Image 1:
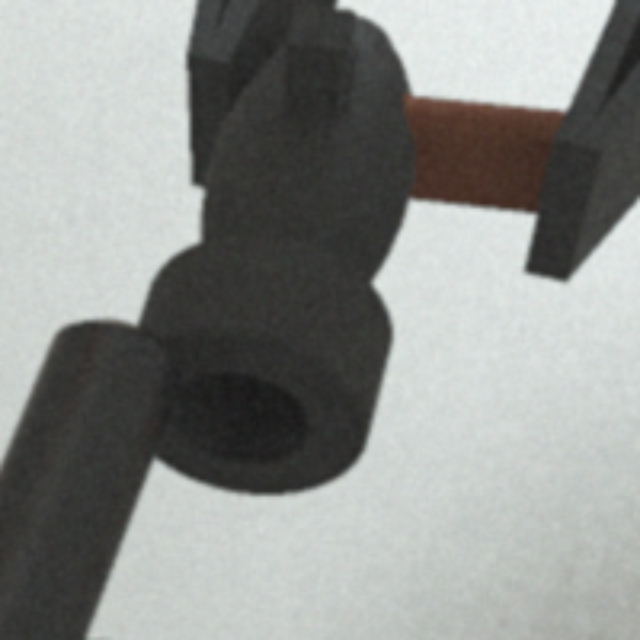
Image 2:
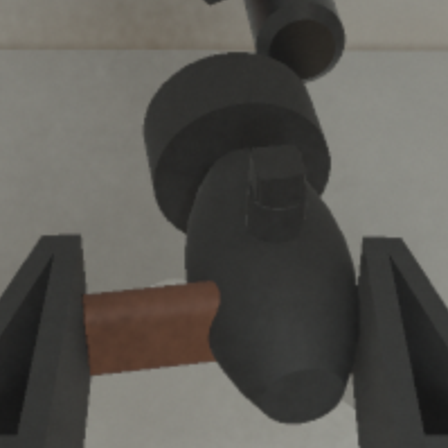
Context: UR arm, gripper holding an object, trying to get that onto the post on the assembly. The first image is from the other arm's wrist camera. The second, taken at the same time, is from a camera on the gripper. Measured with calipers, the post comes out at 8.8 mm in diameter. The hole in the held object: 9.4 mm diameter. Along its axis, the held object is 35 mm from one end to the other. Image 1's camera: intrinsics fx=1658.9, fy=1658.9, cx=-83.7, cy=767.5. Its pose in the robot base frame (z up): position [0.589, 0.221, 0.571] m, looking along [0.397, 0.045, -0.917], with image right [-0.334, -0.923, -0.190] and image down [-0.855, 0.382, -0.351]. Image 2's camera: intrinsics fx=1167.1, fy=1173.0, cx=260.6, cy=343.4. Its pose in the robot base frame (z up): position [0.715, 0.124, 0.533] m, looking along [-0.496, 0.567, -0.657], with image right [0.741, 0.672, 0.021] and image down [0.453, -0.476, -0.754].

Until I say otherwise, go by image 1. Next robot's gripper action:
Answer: Tilt the object's rear end 3° to the right and 5° toward the viewer, pivoting on its leading end. Move the object 9 mm to the left and 5 mm toward the viewer. Then slide it straight on.
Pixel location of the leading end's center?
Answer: (239, 419)
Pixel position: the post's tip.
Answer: (121, 351)
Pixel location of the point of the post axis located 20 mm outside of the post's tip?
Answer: (214, 115)
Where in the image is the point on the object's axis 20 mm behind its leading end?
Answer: (303, 200)
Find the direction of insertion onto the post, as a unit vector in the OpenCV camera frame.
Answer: [-0.35, 0.88, -0.32]
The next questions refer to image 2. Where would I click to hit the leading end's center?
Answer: (228, 124)
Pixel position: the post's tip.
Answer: (302, 50)
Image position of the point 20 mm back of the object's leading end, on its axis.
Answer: (266, 263)
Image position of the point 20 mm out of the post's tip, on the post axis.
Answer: (338, 172)
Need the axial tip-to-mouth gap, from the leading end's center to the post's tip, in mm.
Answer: 2
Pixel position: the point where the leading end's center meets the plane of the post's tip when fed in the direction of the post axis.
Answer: (226, 115)
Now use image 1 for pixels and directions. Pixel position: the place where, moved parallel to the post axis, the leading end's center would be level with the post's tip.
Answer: (232, 438)
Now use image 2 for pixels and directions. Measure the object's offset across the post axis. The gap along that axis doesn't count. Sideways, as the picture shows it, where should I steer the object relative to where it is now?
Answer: Further right
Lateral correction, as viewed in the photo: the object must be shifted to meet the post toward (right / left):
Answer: Right
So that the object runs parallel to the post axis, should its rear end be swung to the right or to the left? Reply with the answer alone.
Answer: Left
